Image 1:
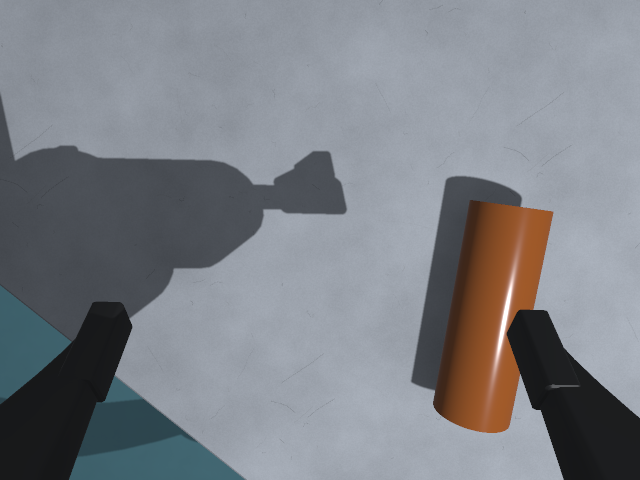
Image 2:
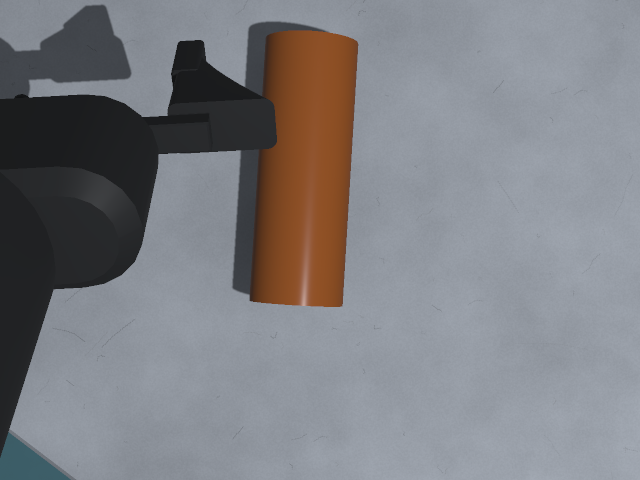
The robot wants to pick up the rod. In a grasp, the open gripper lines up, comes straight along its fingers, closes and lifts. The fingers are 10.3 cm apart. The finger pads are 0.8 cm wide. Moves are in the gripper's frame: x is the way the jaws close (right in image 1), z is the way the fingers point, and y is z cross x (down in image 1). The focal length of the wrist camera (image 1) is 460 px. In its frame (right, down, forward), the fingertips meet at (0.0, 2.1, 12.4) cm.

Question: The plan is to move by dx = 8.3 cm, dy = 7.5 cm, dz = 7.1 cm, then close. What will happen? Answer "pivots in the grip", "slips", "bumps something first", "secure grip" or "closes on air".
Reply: secure grip

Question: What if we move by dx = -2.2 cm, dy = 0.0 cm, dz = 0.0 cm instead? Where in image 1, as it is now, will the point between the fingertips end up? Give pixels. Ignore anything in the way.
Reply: (239, 316)

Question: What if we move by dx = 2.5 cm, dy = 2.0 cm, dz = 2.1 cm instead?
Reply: (395, 304)
